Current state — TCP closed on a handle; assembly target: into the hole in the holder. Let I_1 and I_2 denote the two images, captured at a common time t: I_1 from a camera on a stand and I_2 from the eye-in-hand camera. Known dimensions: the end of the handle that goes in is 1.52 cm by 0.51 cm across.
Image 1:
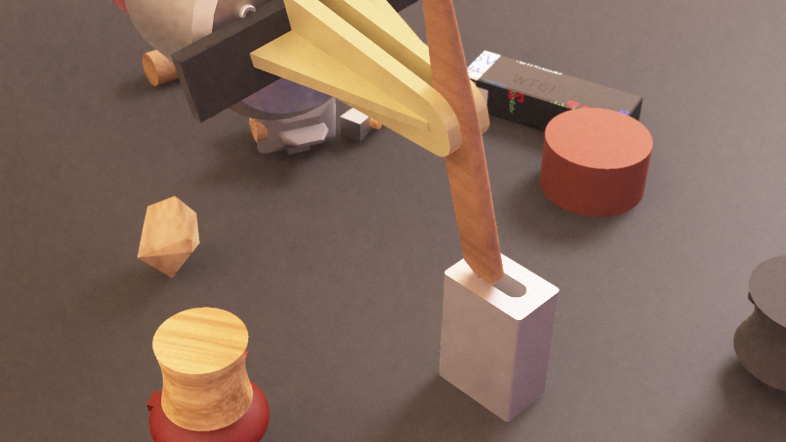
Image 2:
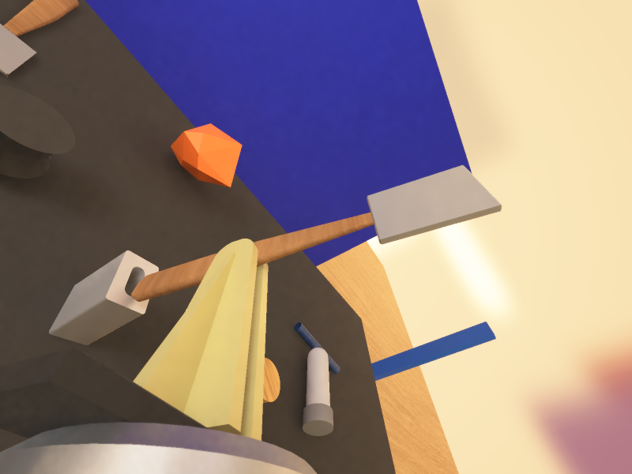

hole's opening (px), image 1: (501, 281)
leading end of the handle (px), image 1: (485, 275)
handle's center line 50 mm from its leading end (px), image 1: (462, 142)
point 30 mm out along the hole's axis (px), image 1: (509, 198)
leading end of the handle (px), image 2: (137, 290)
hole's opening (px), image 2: (135, 281)
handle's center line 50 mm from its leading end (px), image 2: (228, 262)
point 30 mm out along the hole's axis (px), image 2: (179, 253)
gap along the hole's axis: 0.6 mm
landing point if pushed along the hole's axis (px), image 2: (136, 290)
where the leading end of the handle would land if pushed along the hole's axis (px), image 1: (485, 277)

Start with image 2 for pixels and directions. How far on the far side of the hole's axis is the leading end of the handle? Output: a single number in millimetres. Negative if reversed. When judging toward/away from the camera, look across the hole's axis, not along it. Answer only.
-2.7

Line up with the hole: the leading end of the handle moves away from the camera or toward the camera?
away

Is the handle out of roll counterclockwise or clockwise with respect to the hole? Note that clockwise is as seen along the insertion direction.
clockwise

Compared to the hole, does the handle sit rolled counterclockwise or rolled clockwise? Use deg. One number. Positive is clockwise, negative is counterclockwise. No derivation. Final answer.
+9

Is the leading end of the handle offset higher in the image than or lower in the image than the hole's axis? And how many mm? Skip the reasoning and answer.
lower, 4.1 mm

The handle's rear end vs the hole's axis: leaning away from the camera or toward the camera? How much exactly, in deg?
away, 1°

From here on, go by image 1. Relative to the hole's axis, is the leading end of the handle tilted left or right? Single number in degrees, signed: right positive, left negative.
+10
